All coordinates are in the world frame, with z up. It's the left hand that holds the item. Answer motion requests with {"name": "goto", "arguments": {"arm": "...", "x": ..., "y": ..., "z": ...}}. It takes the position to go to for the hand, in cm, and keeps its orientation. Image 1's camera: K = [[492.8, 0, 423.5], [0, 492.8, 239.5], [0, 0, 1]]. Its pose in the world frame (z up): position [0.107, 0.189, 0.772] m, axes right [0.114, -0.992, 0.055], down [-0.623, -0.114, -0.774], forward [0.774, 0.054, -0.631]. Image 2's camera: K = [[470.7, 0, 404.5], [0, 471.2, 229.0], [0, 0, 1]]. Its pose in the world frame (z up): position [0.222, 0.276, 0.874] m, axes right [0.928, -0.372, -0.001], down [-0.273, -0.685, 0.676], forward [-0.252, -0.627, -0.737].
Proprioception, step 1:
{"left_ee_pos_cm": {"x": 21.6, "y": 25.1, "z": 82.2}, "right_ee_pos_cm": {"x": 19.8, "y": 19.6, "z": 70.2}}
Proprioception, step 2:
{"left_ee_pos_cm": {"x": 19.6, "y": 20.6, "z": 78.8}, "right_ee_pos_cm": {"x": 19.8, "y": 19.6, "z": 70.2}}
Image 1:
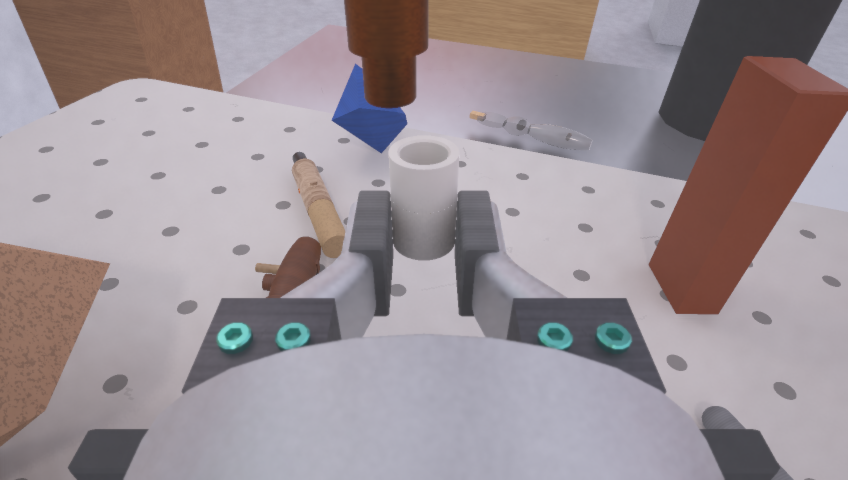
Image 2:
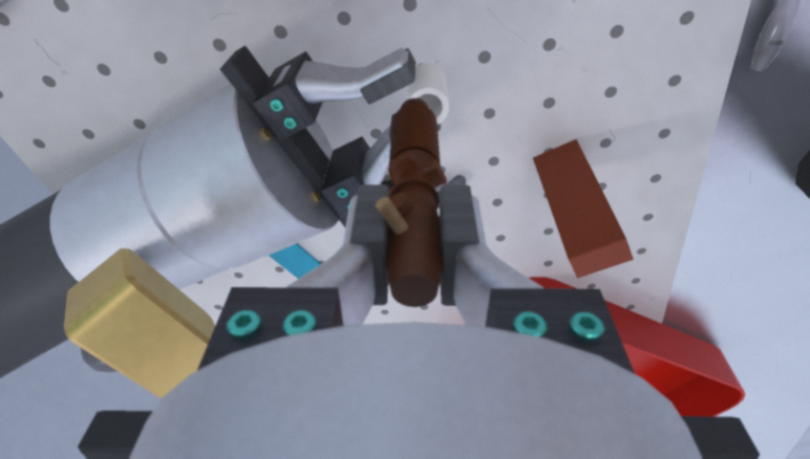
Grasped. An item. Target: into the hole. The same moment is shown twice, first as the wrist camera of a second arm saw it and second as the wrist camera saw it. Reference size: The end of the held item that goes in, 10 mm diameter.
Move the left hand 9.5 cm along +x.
{"name": "goto", "arguments": {"arm": "left", "x": 29.1, "y": 20.6, "z": 78.8}}
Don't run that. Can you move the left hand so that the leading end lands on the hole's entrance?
{"name": "goto", "arguments": {"arm": "left", "x": 19.9, "y": 19.9, "z": 77.6}}
